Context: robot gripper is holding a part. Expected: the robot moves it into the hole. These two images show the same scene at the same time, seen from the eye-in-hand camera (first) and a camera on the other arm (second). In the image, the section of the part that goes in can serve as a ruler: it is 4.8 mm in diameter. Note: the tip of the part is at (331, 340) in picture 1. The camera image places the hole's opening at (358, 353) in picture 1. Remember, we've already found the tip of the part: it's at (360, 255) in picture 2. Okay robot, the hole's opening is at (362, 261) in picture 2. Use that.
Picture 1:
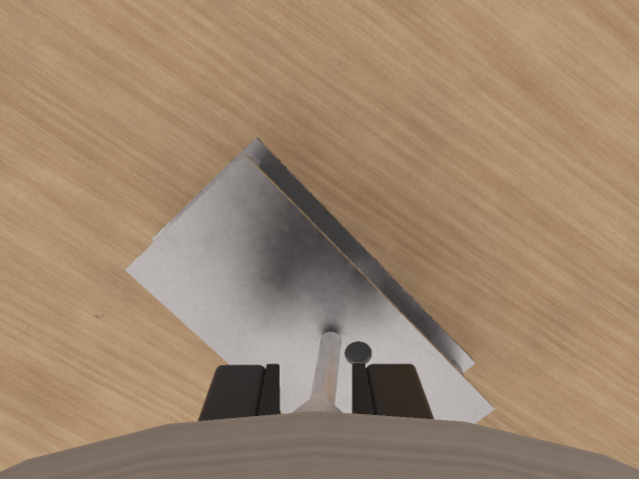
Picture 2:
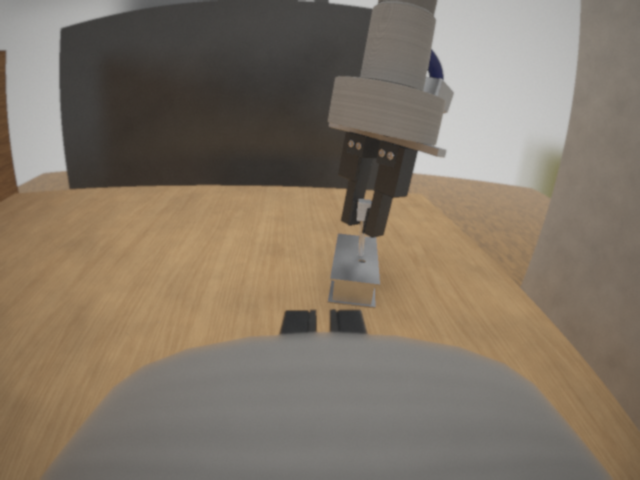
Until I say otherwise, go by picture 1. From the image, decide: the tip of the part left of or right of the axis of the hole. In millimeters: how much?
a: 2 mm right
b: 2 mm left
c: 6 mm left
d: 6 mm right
c

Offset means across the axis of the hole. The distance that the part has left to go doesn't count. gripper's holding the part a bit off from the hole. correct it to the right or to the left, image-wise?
to the right

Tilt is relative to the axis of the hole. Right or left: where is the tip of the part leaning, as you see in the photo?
right

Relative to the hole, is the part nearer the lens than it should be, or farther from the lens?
Nearer

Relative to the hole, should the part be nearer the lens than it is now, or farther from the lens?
Farther
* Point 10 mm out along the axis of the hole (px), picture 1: (359, 376)
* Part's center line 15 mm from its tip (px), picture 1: (326, 374)
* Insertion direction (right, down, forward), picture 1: [0.02, -0.32, 0.95]
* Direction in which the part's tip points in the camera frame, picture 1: [0.08, -0.32, 0.94]
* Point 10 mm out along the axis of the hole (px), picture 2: (363, 250)
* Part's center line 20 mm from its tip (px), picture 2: (362, 233)
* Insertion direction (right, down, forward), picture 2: [-0.08, 0.89, 0.45]
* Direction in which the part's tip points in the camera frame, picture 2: [-0.04, 0.91, 0.41]
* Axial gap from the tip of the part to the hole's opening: 2 mm
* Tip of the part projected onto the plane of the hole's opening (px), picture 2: (360, 256)
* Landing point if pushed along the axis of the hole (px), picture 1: (331, 337)

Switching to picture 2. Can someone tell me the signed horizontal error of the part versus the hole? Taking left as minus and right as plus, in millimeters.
-2 mm
